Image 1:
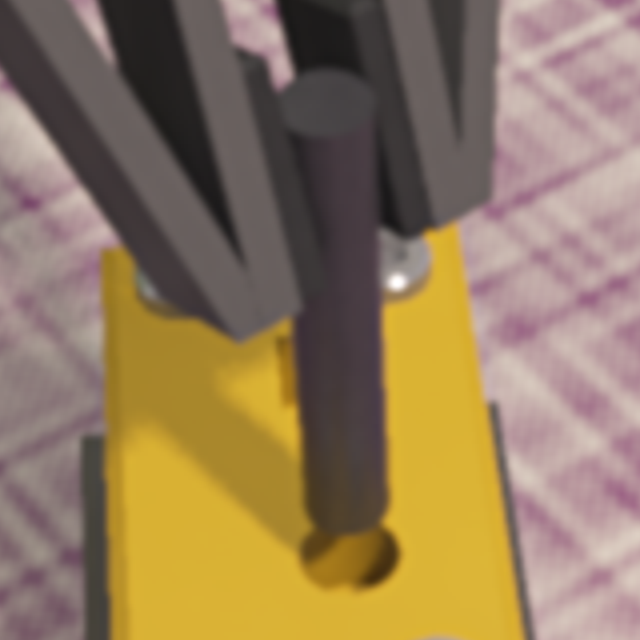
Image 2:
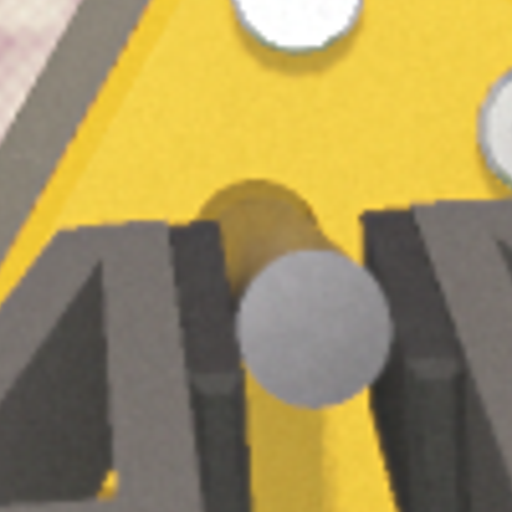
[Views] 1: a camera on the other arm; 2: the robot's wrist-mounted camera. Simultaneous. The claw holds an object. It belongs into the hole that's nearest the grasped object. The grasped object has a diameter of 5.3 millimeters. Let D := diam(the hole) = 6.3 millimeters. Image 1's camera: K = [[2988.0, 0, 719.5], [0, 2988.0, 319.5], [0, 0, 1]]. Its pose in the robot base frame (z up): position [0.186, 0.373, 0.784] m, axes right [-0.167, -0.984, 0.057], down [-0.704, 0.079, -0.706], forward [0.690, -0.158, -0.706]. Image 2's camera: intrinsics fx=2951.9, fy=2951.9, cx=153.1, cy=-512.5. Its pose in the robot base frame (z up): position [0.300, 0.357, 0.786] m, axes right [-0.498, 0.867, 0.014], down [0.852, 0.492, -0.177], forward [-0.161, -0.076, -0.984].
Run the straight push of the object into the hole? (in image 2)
Yes. It's lined up and straight, so push it straight in.
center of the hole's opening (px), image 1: [349, 554]
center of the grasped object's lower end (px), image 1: [347, 502]
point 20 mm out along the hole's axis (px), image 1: [338, 323]
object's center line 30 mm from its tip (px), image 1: [326, 128]
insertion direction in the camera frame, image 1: [-0.06, 0.71, 0.71]
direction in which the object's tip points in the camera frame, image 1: [-0.05, 0.70, 0.71]
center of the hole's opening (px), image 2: [256, 248]
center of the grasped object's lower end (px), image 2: [261, 256]
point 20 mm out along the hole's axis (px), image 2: [280, 286]
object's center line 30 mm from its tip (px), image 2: [310, 323]
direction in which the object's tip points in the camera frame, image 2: [-0.02, 0.18, 0.98]
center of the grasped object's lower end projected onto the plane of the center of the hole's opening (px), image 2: [256, 248]
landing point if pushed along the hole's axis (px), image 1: [349, 554]
